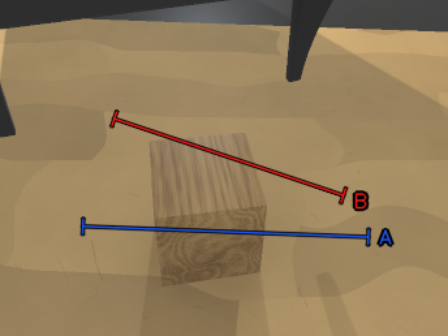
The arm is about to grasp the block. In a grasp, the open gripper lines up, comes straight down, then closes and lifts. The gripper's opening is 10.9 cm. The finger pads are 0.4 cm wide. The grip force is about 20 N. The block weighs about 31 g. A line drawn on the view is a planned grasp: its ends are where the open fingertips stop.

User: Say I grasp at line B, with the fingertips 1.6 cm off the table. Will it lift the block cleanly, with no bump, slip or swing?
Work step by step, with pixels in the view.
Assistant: Open fingertips: (114, 118) and (343, 195)
Way in: clear.
Between the pads: nothing. They close 0.4 cm to the side of it.
Answer: No.
